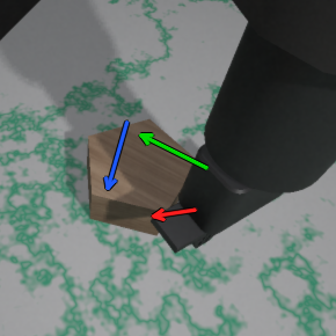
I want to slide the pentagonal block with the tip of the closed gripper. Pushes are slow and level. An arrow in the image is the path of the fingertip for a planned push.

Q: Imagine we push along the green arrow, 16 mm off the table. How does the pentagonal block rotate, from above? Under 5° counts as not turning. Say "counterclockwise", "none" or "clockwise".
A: counterclockwise
